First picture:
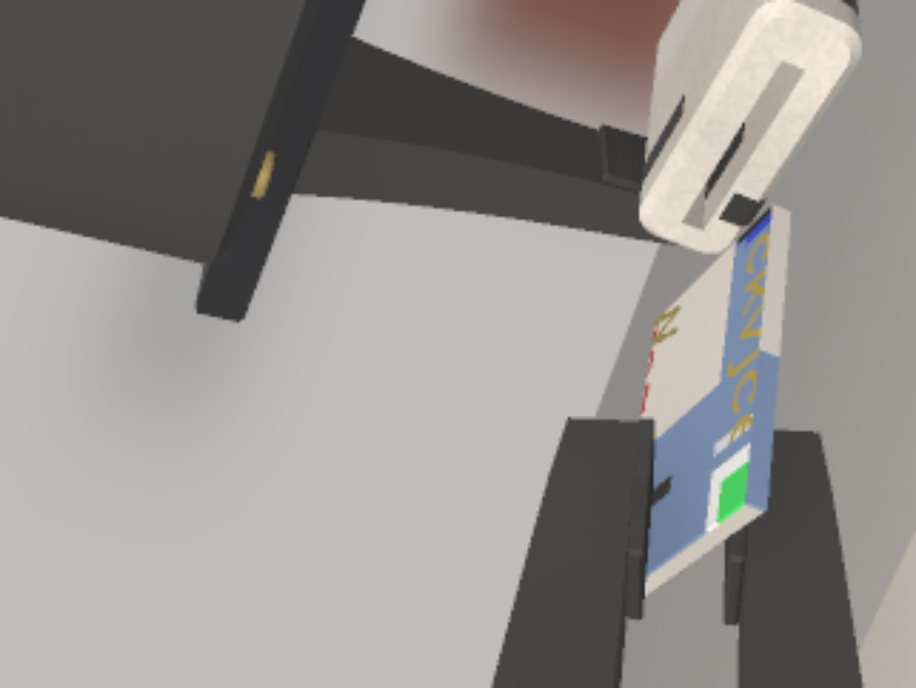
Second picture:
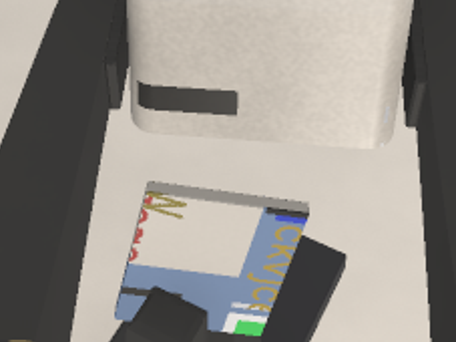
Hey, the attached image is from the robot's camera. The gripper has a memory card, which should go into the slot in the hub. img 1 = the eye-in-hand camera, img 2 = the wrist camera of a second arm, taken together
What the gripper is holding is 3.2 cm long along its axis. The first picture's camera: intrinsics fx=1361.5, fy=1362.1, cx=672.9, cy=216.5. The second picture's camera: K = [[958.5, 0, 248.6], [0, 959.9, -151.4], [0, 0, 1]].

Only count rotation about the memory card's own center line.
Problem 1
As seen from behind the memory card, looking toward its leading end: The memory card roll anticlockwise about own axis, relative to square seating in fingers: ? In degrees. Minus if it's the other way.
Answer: -27

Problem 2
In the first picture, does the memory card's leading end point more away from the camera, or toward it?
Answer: away

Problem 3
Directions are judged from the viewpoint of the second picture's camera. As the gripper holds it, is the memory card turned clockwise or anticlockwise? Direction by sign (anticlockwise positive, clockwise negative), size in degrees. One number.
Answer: 27

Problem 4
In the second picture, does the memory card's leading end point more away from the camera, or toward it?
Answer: toward

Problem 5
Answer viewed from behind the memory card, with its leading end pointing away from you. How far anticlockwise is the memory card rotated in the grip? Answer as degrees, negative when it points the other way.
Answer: -27

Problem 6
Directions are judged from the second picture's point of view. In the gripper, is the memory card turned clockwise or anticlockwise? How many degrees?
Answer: 27 deg anticlockwise
